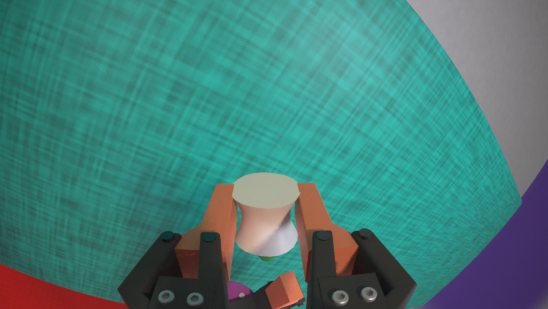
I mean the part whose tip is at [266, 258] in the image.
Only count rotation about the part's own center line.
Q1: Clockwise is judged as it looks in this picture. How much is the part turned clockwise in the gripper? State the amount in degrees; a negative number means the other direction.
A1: 17
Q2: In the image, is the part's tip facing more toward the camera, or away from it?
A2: Away
